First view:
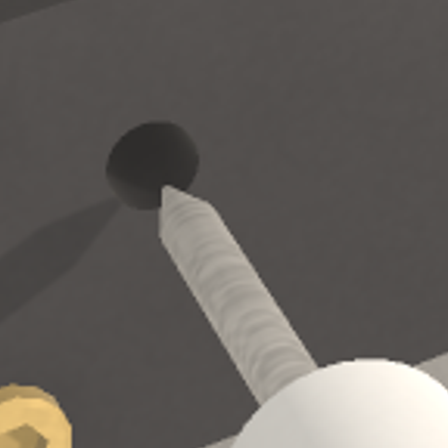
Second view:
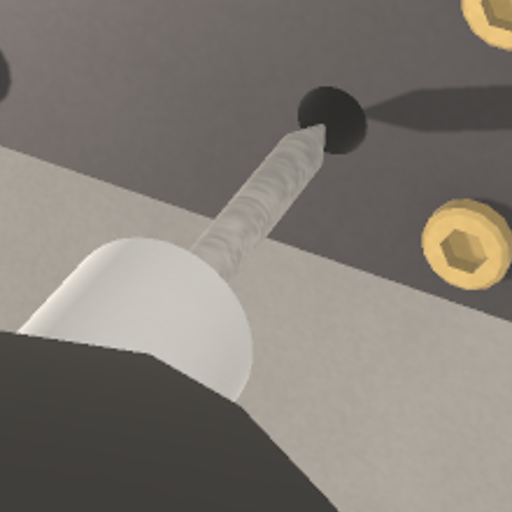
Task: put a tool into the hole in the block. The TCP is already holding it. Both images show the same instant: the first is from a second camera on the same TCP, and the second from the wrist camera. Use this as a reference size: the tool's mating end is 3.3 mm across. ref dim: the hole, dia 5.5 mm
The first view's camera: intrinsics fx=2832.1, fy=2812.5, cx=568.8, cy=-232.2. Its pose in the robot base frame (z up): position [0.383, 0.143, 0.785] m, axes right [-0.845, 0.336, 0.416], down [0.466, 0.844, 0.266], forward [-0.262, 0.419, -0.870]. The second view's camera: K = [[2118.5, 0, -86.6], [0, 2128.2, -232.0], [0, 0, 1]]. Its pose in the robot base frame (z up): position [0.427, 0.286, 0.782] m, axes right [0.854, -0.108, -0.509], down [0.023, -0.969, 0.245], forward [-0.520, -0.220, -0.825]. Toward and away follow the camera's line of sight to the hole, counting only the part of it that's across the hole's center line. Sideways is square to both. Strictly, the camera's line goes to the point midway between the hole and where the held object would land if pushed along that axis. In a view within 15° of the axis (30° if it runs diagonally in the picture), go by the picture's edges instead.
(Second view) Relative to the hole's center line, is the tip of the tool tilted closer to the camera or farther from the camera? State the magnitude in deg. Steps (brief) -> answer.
If it were straight, the tool would be seen about 31° from end-on
It's seen about 30° from end-on
Its tail end leans 31 - 30 = 1° closer to the camera, so its tip points farther from the camera
Final answer: 1° farther
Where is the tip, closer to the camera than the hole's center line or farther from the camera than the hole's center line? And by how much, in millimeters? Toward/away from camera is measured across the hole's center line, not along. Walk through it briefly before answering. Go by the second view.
The second view: tip at (322, 127), hole at (332, 120)
The first view: tip at (166, 189), hole at (152, 165)
Let g be the gap along the axis, d the offset away from the second view's camera, and s the offset to the right in the second view
s ≈ -0.2 mm
In the second view it looks 0.8 mm out along the axis: 0.52 g + 0.86 d = 0.8
In the first view it looks 1.5 mm out along the axis: 0.48 g - 0.57 d - 0.66 s = 1.5
Solving: g = 2.3 mm, d = -0.5 mm
Final answer: 0.5 mm closer
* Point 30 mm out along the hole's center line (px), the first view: (333, 408)
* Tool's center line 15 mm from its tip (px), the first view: (241, 309)
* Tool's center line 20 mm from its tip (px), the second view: (228, 243)
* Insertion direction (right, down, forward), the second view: [0.51, -0.24, 0.82]
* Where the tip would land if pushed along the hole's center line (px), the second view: (333, 114)
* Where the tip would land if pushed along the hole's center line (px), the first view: (154, 173)
